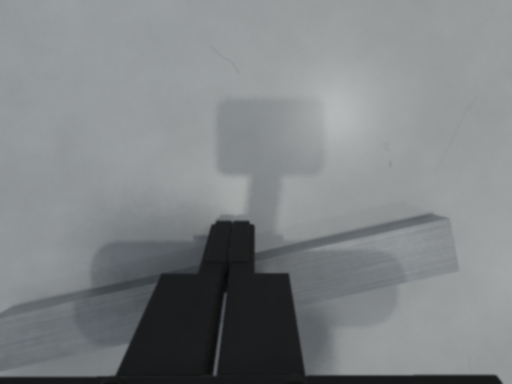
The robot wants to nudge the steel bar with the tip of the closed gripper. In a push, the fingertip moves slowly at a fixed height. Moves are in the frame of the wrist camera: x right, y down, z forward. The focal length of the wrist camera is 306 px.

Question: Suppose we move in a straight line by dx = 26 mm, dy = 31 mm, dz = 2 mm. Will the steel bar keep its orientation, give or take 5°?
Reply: No
